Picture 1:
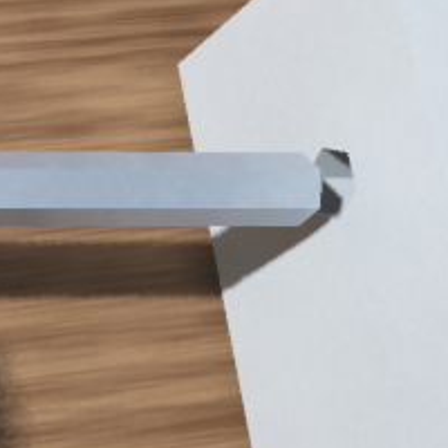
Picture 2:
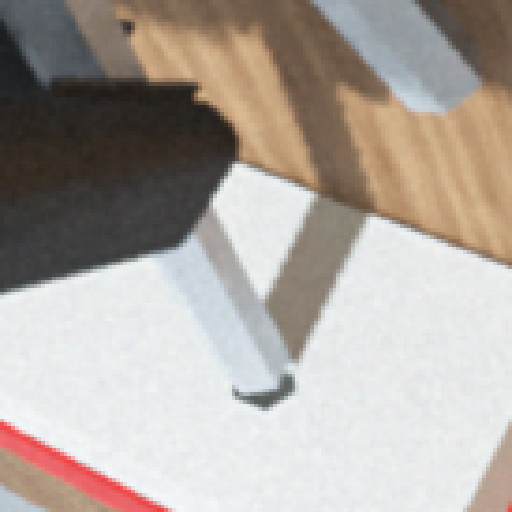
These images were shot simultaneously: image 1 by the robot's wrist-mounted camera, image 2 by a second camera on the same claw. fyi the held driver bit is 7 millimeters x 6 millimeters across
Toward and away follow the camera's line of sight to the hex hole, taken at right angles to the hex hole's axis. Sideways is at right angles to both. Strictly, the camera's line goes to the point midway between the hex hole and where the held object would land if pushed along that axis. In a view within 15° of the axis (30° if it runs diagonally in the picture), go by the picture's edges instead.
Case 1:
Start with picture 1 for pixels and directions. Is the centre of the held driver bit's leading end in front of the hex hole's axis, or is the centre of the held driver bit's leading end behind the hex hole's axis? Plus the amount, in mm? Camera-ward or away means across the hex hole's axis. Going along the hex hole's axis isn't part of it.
0 mm
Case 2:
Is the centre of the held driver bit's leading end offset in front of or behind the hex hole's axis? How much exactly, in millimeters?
0 mm
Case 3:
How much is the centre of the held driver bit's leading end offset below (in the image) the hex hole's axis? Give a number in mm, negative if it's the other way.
1
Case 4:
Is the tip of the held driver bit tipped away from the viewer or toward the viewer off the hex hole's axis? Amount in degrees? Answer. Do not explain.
0°
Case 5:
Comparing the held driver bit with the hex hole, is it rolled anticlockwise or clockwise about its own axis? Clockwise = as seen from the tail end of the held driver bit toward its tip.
Clockwise
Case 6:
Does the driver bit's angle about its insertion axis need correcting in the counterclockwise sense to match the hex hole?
Yes.
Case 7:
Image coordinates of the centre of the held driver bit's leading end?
[304, 189]
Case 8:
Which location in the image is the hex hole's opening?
[330, 183]
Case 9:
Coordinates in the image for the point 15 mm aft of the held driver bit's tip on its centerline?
[154, 188]
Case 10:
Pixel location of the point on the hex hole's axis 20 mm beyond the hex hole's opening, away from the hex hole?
[131, 182]
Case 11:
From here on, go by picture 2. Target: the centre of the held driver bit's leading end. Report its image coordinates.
[255, 364]
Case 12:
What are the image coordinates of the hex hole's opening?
[263, 377]
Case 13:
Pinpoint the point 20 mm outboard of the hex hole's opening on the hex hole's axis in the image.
[221, 303]
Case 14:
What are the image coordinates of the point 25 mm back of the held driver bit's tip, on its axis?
[199, 265]
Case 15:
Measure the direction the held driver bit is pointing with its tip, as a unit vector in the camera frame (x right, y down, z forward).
[0.37, 0.44, 0.82]
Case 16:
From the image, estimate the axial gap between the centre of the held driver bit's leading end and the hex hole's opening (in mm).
3
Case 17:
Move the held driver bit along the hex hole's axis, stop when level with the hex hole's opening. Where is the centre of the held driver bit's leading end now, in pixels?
[260, 373]
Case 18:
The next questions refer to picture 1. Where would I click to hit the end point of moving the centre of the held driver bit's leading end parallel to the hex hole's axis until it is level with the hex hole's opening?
[329, 189]
